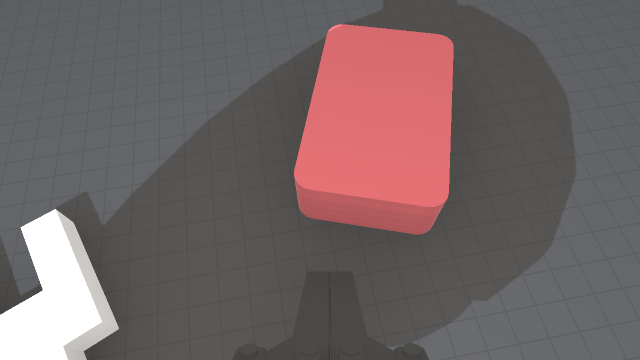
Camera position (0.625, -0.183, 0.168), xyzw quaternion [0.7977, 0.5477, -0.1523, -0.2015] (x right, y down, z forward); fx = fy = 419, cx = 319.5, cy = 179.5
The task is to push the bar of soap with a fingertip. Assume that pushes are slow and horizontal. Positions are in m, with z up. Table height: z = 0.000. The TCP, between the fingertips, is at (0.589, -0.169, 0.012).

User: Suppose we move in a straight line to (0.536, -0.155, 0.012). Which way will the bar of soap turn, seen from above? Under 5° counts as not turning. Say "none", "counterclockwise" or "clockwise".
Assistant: clockwise
